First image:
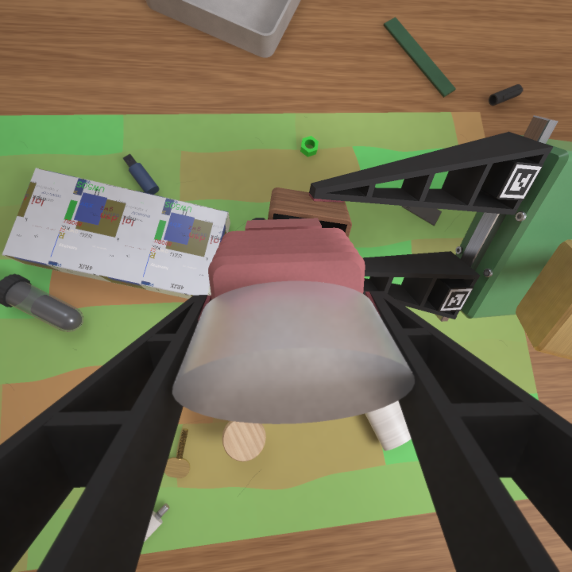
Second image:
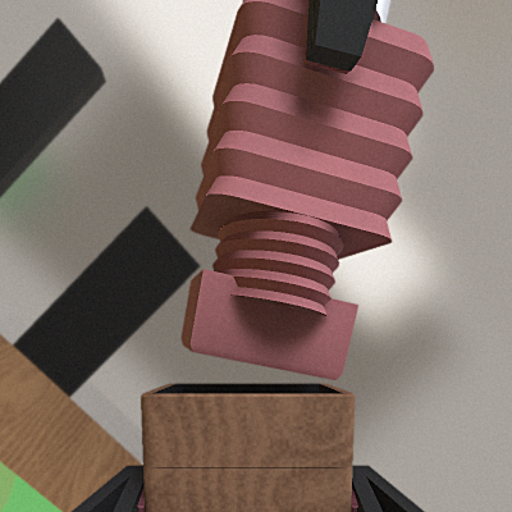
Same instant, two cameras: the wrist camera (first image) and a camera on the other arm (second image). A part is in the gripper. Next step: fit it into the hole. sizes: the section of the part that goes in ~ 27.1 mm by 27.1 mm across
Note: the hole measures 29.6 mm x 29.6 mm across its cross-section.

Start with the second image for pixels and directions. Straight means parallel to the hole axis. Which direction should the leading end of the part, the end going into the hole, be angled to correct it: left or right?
right

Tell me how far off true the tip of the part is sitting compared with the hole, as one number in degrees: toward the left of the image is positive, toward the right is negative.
11°

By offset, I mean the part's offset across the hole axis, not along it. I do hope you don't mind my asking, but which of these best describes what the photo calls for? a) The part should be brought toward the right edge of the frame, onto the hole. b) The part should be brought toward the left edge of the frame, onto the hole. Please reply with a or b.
b

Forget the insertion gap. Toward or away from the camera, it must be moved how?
Toward the camera

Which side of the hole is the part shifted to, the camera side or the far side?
The far side, 9 mm.
